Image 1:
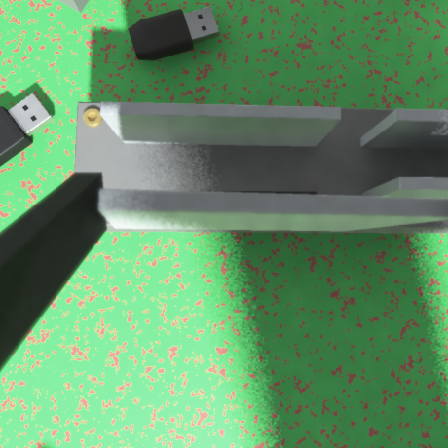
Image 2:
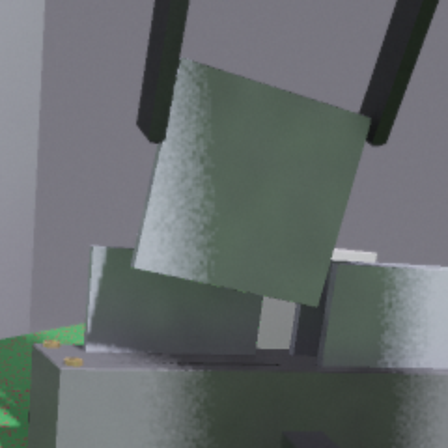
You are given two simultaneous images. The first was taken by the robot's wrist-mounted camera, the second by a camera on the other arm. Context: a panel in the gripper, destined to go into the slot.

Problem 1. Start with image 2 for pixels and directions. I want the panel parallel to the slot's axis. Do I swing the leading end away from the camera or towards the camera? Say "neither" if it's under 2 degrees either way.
away

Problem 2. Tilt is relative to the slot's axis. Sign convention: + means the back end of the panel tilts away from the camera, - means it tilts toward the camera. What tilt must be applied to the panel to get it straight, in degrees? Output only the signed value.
-3

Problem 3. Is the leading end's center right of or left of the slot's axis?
right

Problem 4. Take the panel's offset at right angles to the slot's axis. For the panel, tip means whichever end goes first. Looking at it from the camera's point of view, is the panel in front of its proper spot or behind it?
front

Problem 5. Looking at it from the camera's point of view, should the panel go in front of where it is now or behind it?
behind

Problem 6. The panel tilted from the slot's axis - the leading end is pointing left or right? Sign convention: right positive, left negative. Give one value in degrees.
-8

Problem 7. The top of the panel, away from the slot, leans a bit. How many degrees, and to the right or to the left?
8° to the right
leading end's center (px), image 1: [235, 223]
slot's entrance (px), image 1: [220, 196]
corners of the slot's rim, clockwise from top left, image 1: [121, 189], [317, 191], [317, 202], [120, 200]
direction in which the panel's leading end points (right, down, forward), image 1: [-0.22, 0.13, 0.97]
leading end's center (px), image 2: [227, 288]
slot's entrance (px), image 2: [192, 363]
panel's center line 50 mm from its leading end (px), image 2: [271, 115]
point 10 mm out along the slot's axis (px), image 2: [196, 333]
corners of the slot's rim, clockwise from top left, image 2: [98, 360], [276, 363], [282, 365], [101, 363]
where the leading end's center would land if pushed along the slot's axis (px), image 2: [217, 370]
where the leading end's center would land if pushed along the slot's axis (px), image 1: [232, 228]

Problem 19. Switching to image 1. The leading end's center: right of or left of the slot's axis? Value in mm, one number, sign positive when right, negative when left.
3.8

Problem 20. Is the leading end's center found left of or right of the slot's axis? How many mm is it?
right, 3.8 mm

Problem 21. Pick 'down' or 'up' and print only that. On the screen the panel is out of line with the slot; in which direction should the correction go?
up

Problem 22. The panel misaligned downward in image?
Yes
